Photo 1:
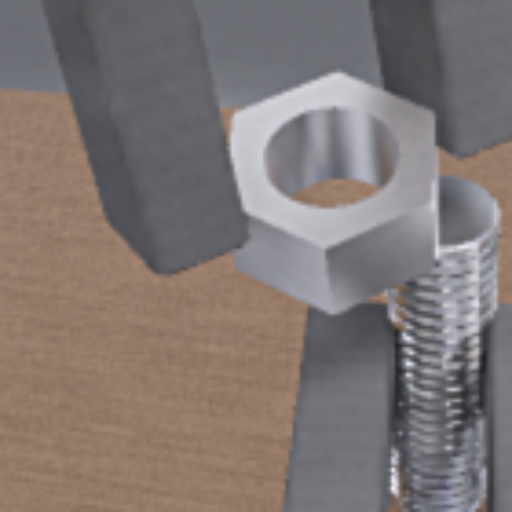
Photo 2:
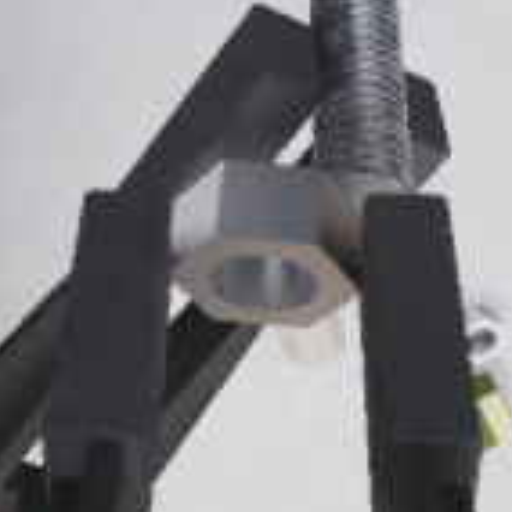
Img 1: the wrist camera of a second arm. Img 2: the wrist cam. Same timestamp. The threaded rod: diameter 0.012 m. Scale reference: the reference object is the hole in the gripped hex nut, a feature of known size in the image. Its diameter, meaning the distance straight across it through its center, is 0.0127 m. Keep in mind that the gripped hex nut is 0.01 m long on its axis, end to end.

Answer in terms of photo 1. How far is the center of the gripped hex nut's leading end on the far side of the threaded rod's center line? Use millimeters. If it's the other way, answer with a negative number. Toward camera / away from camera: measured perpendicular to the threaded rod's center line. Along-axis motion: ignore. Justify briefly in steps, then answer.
Photo 1: leading end at [339, 226], threaded rod at [442, 210]
Photo 2: leading end at [271, 207], threaded rod at [363, 206]
Let g be the gap along the axis, d the offset away from photo 1's camera, and s the offset to the right in photo 1
s ≈ -10.3 mm
In photo 1 it looks -1.7 mm out along the axis: 0.74 g + 0.67 d + 0.03 s = -1.7
In photo 2 it looks -0.4 mm out along the axis: 0.79 g - 0.51 d + 0.35 s = -0.4
Solving: g = 1.6 mm, d = -3.8 mm
=> -3.8
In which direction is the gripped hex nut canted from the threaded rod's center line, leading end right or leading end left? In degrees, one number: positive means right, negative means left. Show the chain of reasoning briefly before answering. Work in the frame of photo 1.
Leading end at [339, 226]
10 mm back along its center line: [331, 157]
If it were straight, that would be at [334, 147]
The difference has a component of 3.1 px left
At about 10.72 px/mm, that's 3.1 / 10.72 = 0.3 mm
Its tail end leans asin(0.3 / 10) = 2° that way, so its leading end points right
=> +2
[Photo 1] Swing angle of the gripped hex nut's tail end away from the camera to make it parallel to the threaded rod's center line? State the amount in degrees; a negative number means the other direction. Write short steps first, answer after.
If it were straight, the gripped hex nut would be seen about 48° from end-on
It's seen about 40° from end-on
Its tail end leans 48 - 40 = 8° toward the camera, so its leading end points away from the camera
=> +8
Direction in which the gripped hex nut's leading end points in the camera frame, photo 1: [0.02, 0.59, 0.81]
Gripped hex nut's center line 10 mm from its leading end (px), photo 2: [263, 282]
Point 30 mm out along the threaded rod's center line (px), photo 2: [374, 431]
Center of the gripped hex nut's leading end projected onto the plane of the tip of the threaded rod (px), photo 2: [271, 196]
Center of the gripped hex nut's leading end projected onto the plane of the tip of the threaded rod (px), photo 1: [339, 238]
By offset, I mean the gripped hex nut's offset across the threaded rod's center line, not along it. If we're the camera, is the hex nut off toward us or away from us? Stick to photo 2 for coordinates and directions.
toward us
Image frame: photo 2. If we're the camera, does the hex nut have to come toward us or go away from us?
away from us
